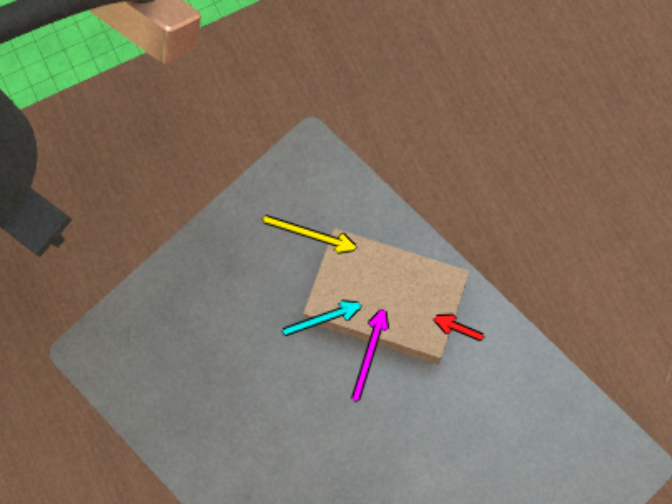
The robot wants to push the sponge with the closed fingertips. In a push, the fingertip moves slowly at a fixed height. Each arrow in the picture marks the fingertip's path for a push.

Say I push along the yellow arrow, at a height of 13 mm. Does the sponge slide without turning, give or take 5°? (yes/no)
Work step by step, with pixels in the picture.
The push goes from (265, 219) to (352, 247).
In the picture, it goes mostly right.
The center of mass is at (387, 296).
The push's line passes above the center of mass.
Pushing right, above the center of mass, turns it clockwise.
Answer: no
